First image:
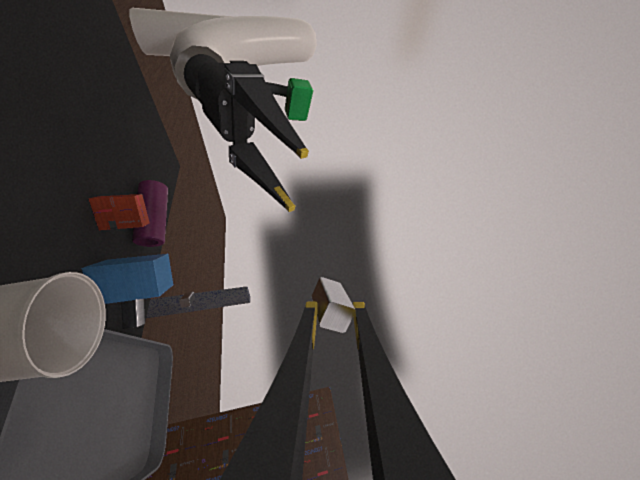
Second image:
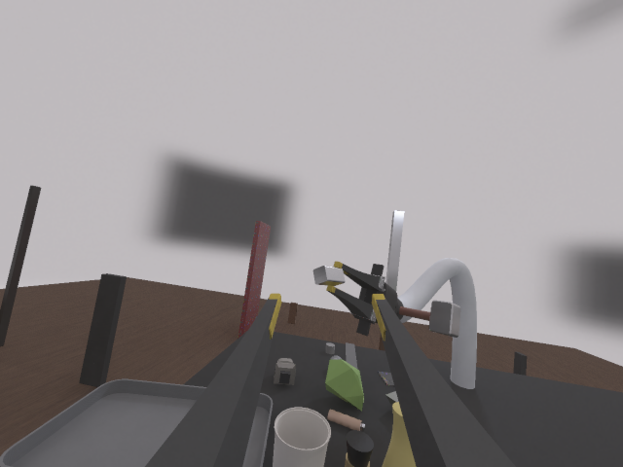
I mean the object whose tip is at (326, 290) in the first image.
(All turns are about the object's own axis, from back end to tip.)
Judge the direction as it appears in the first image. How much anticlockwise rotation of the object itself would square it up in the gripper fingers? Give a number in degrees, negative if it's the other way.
25

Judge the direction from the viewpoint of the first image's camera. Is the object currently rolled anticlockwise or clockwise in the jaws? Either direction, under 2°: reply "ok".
clockwise
